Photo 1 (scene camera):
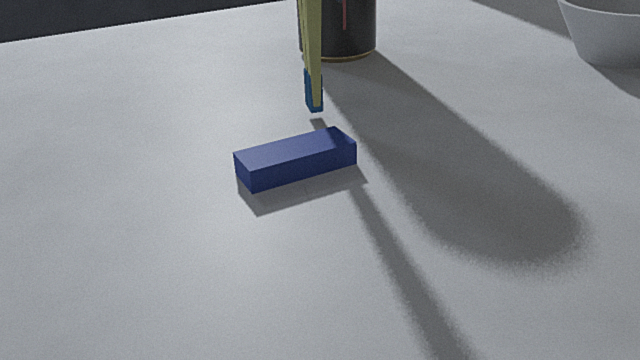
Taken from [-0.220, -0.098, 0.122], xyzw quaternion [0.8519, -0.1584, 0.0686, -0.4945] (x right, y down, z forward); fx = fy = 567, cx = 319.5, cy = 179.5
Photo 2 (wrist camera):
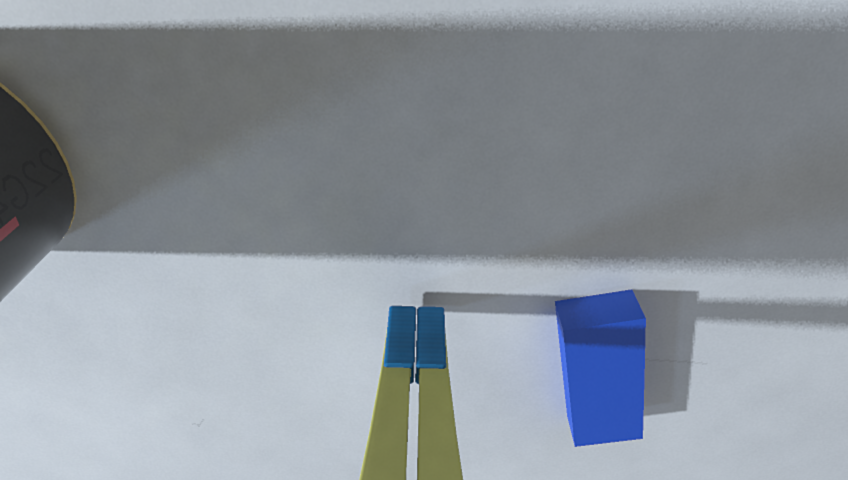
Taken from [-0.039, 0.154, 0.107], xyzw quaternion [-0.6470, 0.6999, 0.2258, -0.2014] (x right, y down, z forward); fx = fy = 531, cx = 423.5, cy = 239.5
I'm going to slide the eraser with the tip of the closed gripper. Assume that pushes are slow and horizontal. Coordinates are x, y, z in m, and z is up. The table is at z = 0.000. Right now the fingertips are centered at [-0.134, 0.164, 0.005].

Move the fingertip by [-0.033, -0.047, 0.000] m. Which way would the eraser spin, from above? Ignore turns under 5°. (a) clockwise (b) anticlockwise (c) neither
b

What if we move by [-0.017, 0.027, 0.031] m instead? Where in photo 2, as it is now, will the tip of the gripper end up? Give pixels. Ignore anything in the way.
[305, 466]
